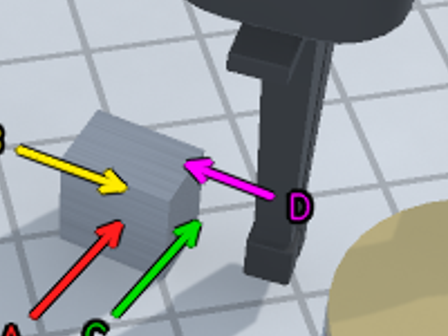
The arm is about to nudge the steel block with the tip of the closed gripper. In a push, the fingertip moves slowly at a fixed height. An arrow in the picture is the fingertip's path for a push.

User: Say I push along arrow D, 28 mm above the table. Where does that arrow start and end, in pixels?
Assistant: From (270, 196) to (189, 164)

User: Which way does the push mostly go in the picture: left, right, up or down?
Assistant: left

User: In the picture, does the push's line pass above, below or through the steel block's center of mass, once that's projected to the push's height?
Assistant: Above it

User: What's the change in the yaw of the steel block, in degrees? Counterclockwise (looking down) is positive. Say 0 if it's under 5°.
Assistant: 10
